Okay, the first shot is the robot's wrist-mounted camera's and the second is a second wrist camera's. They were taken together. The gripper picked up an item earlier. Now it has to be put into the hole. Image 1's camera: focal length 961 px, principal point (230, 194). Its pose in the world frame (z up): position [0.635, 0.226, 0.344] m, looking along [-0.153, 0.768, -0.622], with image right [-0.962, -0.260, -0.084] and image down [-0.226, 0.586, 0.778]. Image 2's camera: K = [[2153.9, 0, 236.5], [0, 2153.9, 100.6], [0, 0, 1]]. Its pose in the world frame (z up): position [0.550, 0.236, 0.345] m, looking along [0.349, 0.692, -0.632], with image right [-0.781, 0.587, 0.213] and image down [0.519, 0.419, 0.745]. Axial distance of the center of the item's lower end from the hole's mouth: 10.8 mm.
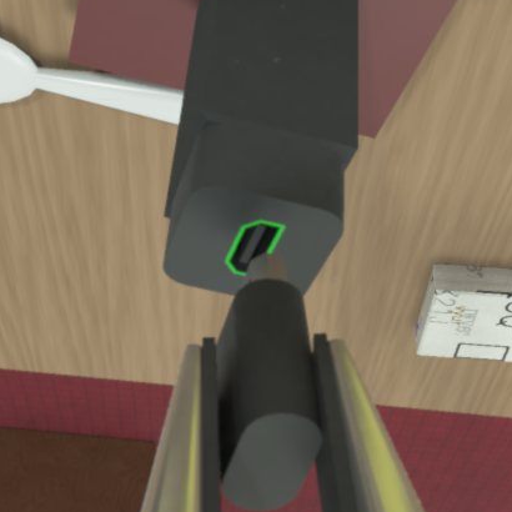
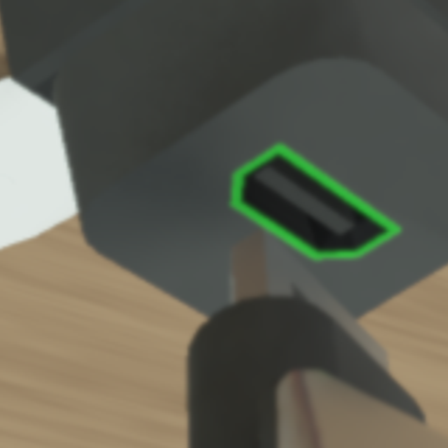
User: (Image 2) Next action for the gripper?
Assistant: Swing the item's rear end 7 degrees to the right and 18 degrees further from the camera, pivoting on its tip. Move the item 2.4 mm to the right and 4.6 mm further from the camera. Then push it straight in.
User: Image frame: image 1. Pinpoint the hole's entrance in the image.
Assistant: (252, 248)
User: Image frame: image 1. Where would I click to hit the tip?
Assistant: (255, 286)
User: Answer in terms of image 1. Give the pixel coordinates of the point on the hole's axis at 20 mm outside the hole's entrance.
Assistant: (242, 355)
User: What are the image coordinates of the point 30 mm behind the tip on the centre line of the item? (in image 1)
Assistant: (268, 435)
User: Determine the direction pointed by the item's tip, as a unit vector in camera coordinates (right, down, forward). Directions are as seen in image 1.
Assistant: [-0.03, -0.55, 0.83]
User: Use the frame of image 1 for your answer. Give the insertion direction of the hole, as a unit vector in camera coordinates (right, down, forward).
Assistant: [0.08, -0.78, 0.62]
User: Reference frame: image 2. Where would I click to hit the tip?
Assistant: (300, 304)
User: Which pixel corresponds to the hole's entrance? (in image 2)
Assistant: (307, 209)
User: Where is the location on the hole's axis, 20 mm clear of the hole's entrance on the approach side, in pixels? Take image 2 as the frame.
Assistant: (377, 440)
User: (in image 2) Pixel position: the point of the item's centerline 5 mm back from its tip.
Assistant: (304, 351)
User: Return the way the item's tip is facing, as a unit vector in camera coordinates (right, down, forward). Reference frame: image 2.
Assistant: [-0.03, -0.55, 0.83]
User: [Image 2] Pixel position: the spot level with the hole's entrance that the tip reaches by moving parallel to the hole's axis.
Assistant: (265, 183)
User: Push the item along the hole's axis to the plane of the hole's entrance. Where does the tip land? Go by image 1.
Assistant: (260, 230)
